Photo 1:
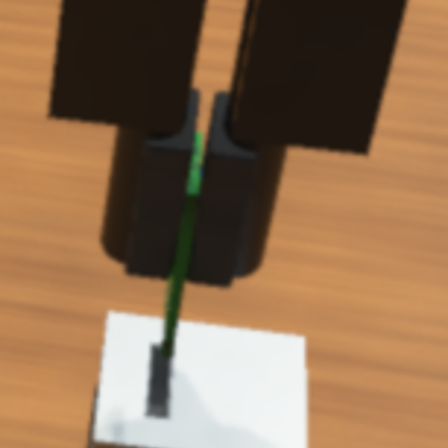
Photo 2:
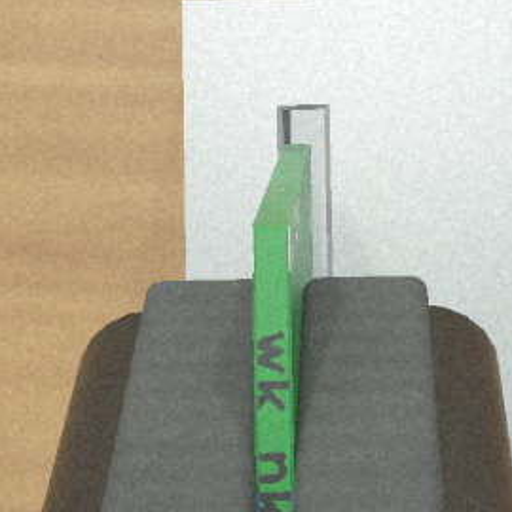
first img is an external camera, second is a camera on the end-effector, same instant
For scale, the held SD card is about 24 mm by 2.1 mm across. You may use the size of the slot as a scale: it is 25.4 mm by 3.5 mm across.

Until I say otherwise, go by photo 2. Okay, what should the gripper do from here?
Move the held SD card 1 mm toward the top of the picture. Then guide it straight in.
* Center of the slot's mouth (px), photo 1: [160, 379]
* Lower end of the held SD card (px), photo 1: [169, 324]
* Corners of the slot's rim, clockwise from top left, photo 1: [152, 343], [172, 345], [167, 418], [146, 415]
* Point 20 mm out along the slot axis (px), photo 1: [175, 281]
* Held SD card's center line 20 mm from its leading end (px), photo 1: [184, 224]
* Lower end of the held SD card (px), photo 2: [300, 303]
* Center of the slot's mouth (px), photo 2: [306, 262]
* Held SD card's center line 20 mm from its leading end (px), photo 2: [286, 383]
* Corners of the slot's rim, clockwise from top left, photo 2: [282, 110], [323, 110], [330, 417], [287, 418]
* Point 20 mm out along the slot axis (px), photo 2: [293, 324]
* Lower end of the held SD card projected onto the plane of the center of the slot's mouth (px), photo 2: [306, 269]
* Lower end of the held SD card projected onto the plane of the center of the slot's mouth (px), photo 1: [160, 381]
